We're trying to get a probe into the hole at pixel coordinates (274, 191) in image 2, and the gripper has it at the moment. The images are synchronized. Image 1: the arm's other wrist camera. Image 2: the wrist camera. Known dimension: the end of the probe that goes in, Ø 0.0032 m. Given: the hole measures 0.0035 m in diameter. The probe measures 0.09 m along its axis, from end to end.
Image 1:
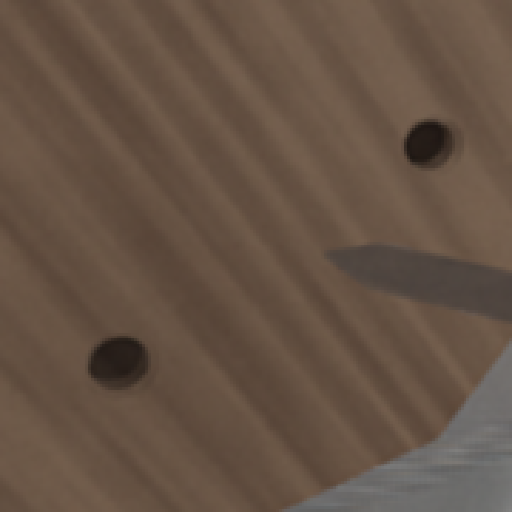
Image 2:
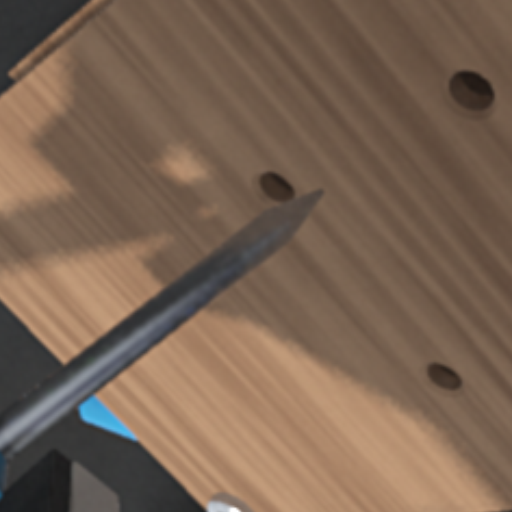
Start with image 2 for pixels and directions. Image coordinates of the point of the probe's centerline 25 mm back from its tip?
[72, 384]

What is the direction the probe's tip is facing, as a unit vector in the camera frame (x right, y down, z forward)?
[0.77, -0.60, 0.21]

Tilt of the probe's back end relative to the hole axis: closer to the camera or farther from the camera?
farther

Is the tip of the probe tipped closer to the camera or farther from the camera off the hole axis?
closer

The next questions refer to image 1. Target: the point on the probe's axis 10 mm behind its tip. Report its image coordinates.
[436, 279]

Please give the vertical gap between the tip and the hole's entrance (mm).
4.6 mm

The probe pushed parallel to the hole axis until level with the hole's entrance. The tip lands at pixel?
[303, 236]

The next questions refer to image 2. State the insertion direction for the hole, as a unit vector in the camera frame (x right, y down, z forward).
[0.55, -0.69, 0.48]

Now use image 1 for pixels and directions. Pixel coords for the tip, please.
[326, 254]

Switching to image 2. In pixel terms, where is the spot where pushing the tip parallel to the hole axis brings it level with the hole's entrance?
[349, 154]

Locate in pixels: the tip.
[322, 191]

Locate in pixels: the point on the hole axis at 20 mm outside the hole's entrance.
[149, 350]

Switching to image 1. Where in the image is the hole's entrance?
[432, 146]

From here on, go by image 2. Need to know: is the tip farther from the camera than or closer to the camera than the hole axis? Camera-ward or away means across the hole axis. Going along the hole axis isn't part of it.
closer

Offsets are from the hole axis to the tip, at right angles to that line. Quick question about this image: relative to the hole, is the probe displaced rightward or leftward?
It's displaced rightward.

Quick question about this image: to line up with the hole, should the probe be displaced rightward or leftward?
It should be displaced leftward.

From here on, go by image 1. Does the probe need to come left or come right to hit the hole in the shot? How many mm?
Right, 9.2 mm

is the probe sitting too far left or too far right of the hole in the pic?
too far left
